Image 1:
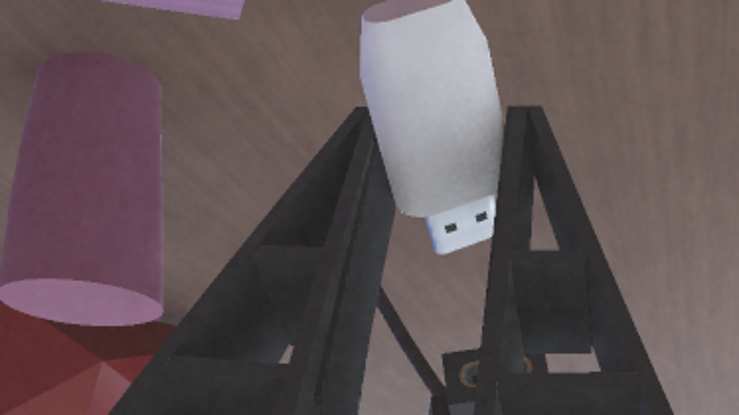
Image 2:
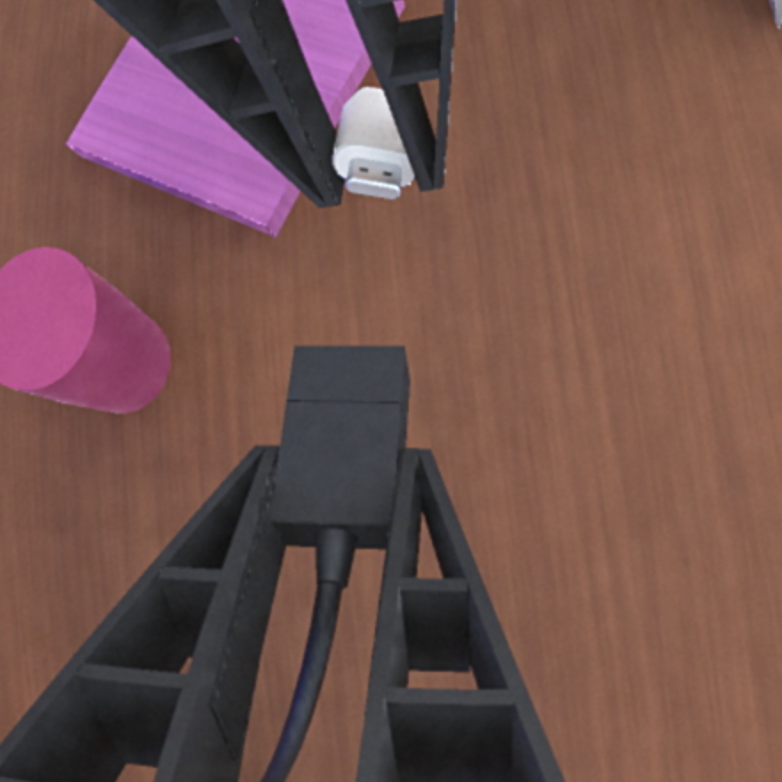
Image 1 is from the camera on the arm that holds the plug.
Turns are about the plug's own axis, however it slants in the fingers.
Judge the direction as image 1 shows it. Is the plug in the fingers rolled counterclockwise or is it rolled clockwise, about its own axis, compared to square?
Counterclockwise
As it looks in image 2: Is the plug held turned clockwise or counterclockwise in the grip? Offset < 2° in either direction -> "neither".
Clockwise
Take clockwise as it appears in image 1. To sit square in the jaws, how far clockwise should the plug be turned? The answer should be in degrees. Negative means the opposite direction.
26
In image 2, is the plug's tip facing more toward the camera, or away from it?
Toward
